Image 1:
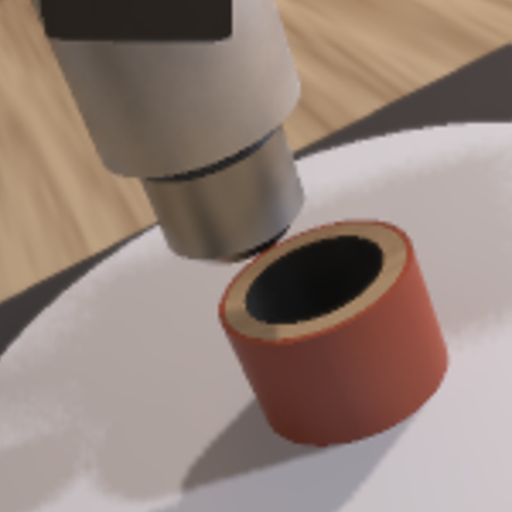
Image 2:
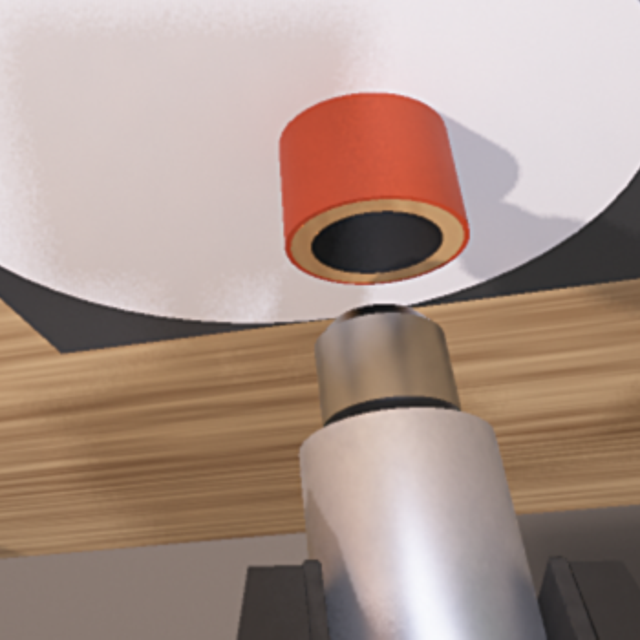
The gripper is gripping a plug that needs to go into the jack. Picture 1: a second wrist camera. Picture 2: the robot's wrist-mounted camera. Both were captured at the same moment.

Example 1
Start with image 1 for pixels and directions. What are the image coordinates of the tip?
(241, 235)

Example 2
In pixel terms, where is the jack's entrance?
(313, 279)

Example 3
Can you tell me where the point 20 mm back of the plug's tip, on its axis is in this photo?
(178, 65)

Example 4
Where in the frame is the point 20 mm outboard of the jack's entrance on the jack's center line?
(249, 120)

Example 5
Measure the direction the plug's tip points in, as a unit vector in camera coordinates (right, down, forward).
[0.31, 0.71, 0.63]

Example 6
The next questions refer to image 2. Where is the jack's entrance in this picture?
(376, 243)

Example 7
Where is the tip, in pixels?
(376, 325)

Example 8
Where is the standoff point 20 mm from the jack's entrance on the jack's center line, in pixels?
(401, 414)

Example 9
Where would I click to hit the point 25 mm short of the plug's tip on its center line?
(416, 563)

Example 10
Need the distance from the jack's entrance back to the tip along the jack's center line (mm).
7.9 mm

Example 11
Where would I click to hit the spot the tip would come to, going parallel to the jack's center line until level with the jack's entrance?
(368, 264)

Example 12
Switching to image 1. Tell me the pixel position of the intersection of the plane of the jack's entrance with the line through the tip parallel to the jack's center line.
(266, 293)

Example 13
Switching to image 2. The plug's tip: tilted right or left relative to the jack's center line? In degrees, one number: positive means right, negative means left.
-2

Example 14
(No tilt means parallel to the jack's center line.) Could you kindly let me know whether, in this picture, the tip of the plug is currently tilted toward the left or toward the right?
The tip is tilted toward the left.

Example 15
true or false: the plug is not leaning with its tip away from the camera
false

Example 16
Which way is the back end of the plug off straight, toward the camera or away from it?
Toward the camera, by 3°.

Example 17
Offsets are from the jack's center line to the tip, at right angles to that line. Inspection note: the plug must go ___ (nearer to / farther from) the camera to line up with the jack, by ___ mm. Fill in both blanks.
Nearer to, 5.4 mm

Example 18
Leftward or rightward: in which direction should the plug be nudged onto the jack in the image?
Rightward

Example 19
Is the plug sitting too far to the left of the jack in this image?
Yes
